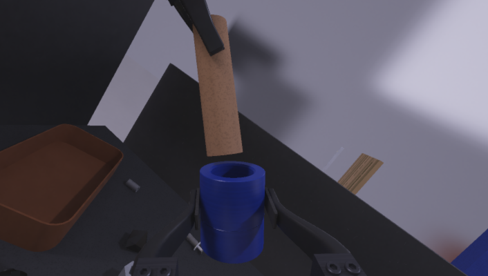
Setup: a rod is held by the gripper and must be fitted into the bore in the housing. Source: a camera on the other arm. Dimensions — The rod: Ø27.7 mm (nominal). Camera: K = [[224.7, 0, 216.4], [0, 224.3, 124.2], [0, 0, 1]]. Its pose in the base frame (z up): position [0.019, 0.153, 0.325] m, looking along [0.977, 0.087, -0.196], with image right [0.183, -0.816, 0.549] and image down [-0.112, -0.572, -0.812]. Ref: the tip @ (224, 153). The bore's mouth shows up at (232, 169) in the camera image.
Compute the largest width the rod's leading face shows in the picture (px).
36 px
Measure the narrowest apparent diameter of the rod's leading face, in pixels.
2 px
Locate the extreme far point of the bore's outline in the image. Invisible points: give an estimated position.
(231, 163)
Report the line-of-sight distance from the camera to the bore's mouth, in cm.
16.6 cm
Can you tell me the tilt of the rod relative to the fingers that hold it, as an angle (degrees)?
25°
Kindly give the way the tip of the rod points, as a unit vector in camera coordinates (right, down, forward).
[0.12, 0.99, -0.07]
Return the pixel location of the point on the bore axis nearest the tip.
(232, 157)
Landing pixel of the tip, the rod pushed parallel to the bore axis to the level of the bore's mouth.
(224, 165)
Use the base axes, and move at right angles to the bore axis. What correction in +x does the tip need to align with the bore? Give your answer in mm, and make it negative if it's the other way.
-10.2
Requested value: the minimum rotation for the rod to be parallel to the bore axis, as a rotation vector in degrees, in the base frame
[8, -8, 5]
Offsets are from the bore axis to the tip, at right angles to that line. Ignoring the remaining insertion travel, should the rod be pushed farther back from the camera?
No.
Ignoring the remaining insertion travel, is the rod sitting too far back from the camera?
Yes.
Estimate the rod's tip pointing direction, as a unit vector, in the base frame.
[-0.16, -0.67, -0.73]
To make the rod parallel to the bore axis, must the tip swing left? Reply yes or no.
Yes
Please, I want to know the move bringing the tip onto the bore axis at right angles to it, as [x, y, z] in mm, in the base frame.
[-10.2, -5.7, 3.9]
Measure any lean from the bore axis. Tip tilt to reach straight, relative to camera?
10° away from the camera.
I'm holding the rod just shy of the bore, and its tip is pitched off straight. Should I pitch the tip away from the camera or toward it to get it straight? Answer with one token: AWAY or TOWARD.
AWAY
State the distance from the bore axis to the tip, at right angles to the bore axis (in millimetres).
12.3 mm
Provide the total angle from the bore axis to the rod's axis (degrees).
13°
